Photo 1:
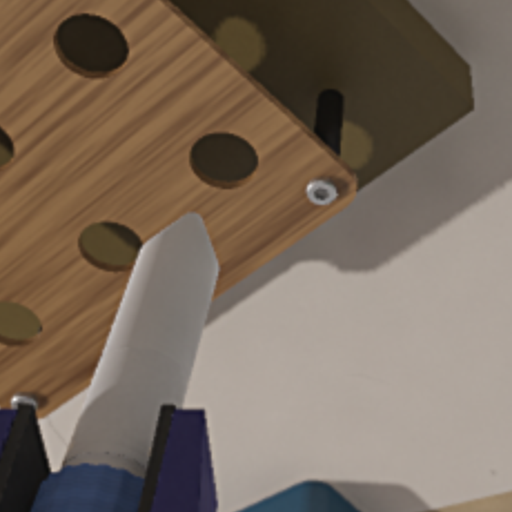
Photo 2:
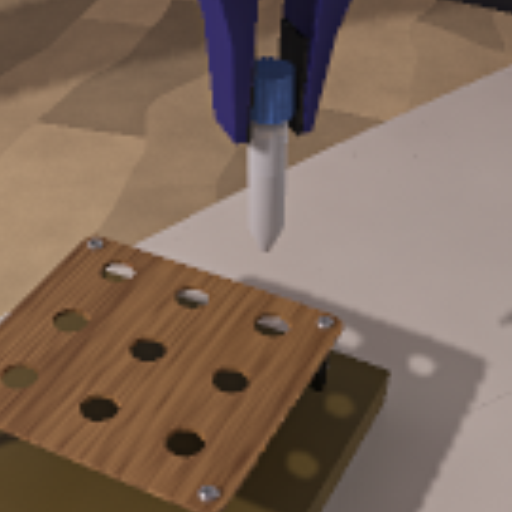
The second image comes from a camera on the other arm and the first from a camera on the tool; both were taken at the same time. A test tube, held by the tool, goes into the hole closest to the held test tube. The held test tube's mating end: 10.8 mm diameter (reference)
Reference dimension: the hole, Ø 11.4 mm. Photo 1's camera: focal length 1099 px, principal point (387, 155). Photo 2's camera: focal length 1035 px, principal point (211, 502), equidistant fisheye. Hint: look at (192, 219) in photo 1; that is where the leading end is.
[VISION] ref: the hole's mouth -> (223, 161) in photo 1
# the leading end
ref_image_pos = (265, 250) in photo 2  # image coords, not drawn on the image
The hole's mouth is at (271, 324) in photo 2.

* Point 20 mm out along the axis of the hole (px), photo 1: (205, 239)
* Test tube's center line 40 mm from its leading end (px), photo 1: (122, 442)
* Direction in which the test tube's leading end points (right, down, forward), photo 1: [0.05, -0.57, 0.82]
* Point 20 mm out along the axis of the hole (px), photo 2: (275, 274)
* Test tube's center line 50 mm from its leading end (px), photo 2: (268, 107)
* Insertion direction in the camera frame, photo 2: [-0.02, 0.62, 0.78]
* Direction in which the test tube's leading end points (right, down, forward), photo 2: [0.02, 0.61, 0.79]
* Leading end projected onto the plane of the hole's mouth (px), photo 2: (261, 310)
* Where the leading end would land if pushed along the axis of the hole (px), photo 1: (217, 124)

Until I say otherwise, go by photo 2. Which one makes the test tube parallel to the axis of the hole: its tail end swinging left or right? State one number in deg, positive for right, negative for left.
2.0

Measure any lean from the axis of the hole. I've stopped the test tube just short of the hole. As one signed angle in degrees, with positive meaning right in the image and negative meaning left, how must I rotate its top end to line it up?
2.0°

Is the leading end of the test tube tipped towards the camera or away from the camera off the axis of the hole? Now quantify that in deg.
Away, 0.9 deg

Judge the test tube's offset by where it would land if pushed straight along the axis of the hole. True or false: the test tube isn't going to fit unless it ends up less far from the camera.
True

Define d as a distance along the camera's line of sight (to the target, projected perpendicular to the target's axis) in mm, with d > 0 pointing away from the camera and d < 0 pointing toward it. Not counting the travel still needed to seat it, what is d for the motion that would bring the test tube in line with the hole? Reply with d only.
-6

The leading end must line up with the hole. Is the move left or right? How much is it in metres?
Right, 0.004 m

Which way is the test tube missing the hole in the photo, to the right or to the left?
It's missing it to the left.
